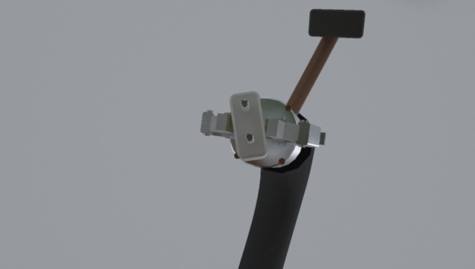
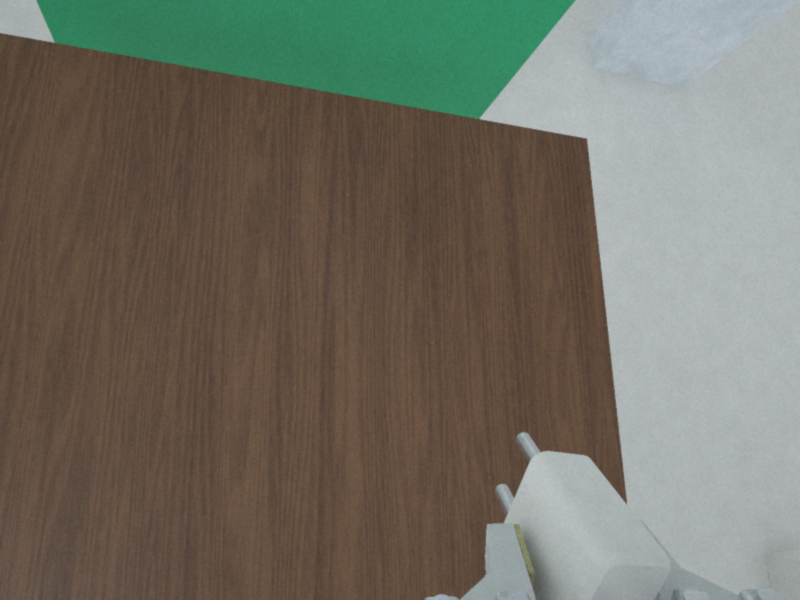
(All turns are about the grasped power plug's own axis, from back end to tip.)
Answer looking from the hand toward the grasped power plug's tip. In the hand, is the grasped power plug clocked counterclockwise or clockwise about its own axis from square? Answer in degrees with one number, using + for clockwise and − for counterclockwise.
+16
